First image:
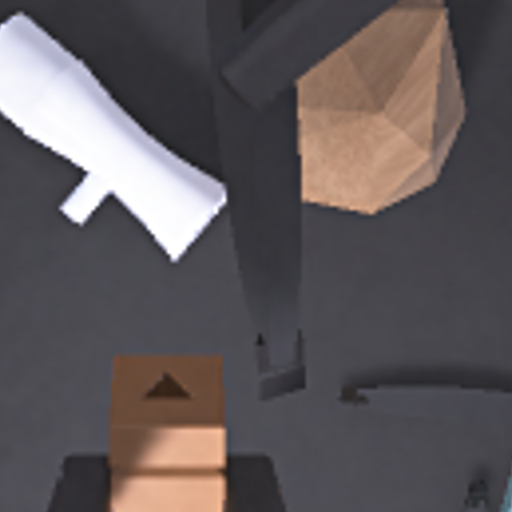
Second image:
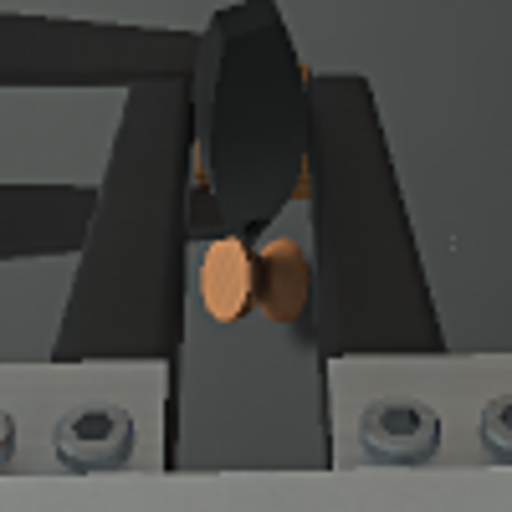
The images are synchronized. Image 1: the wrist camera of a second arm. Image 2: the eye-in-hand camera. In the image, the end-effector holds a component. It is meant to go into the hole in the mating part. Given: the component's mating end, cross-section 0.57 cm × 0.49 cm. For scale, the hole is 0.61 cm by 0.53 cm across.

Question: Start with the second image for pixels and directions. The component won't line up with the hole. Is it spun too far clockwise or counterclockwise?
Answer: It's spun 20.2° too far counterclockwise.
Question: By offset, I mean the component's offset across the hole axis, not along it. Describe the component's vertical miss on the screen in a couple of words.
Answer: Too far down
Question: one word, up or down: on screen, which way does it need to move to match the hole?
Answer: up
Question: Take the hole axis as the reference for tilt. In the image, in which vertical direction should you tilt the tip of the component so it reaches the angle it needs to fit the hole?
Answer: Up
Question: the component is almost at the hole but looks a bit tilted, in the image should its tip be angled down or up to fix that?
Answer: its tip should be angled up.
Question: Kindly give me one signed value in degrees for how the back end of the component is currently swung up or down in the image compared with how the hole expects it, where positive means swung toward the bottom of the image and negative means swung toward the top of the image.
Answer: -6.2°
